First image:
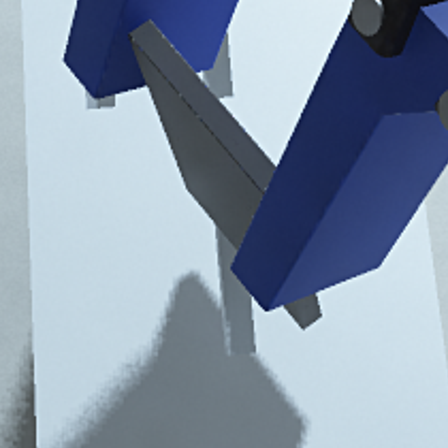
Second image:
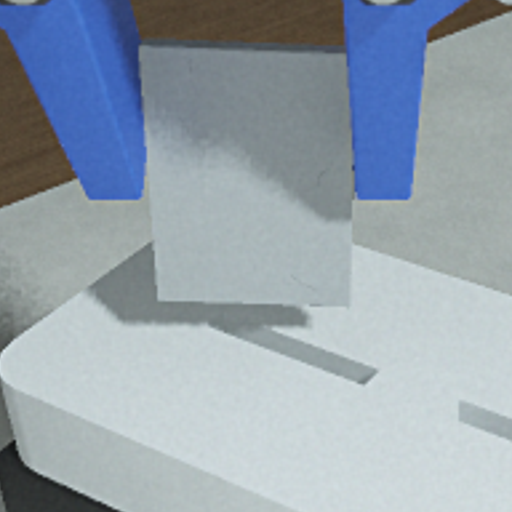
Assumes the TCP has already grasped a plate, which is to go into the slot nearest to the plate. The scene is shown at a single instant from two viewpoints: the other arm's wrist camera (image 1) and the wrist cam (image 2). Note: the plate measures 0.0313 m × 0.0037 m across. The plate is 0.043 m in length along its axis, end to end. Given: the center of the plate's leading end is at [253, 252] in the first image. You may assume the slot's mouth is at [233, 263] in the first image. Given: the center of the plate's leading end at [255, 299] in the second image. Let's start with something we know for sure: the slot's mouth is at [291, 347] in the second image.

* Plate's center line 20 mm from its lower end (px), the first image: [232, 189]
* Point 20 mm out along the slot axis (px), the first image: [225, 201]
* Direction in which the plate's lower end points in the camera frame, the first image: [0.11, 0.33, 0.94]
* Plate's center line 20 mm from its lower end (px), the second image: [252, 187]
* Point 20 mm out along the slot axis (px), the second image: [283, 247]
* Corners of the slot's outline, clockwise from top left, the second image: [206, 326], [223, 312], [380, 369], [364, 385]
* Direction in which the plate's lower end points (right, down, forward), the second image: [-0.04, 0.83, 0.56]
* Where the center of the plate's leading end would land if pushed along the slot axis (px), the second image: [260, 350]
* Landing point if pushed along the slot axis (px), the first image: [256, 283]
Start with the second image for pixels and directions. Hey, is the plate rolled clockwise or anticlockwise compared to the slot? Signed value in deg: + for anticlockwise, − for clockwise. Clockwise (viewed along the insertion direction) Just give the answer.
30.9
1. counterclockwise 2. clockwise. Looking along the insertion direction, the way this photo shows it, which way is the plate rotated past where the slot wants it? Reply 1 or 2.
1
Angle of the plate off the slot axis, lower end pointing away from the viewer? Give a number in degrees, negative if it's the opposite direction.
-4.8
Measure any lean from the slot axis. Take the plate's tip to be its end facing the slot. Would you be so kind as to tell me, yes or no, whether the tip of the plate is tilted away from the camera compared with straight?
No
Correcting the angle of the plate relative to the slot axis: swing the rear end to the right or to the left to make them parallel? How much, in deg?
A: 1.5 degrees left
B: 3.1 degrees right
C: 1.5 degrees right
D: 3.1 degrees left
D
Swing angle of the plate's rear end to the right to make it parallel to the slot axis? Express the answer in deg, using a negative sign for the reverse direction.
-3.1
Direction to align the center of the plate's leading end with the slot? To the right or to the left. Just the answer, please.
Right
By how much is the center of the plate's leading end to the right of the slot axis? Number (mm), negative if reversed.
-5
